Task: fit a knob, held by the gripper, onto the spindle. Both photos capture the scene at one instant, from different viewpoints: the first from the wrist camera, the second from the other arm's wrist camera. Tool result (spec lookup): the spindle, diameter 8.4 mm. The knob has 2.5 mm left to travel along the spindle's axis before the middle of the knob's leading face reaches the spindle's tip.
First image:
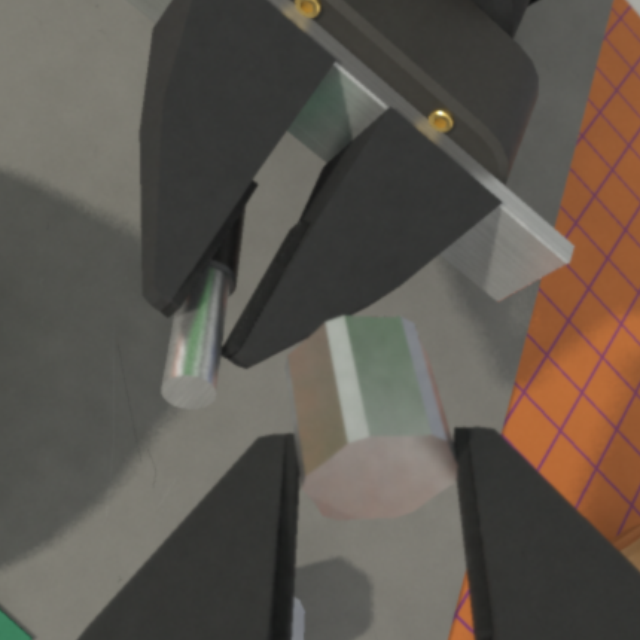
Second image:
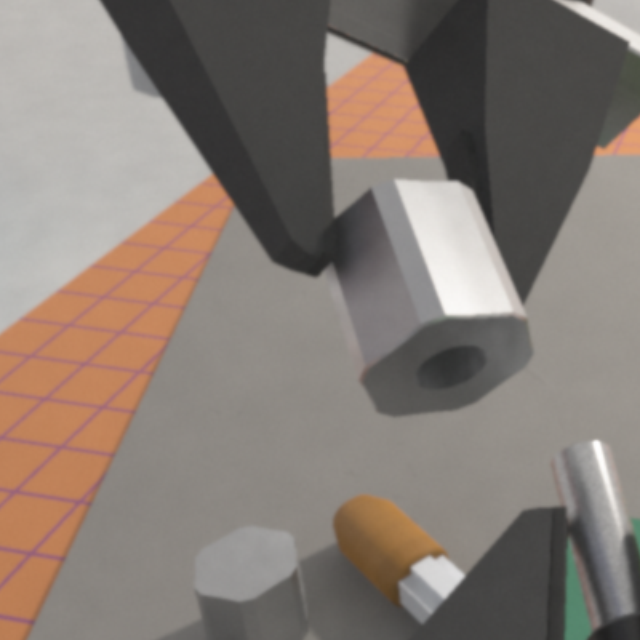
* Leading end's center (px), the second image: (451, 367)
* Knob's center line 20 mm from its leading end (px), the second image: (403, 237)
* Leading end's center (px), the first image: (357, 359)
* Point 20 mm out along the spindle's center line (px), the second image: (549, 340)
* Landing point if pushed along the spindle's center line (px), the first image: (357, 347)
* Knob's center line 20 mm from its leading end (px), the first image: (382, 477)
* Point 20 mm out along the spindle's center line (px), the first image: (171, 506)
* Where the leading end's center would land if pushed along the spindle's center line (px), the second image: (454, 385)
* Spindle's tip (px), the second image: (580, 457)

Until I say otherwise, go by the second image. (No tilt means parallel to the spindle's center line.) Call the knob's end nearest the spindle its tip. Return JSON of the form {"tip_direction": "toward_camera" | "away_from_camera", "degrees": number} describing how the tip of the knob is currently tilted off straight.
{"tip_direction": "away_from_camera", "degrees": 5}

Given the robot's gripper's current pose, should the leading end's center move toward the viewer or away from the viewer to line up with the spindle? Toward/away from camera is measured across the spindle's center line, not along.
Away

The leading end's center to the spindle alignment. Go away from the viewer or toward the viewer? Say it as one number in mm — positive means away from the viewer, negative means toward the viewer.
25
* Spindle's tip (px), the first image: (188, 392)

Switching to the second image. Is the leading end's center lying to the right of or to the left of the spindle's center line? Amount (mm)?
Left, 13 mm

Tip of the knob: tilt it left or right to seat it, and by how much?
Left by 8°
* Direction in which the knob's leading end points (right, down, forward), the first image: [-0.19, -0.71, 0.68]

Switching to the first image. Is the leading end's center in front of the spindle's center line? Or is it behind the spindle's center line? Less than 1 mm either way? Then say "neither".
In front

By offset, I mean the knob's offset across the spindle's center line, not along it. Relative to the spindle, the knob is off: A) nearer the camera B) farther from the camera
A
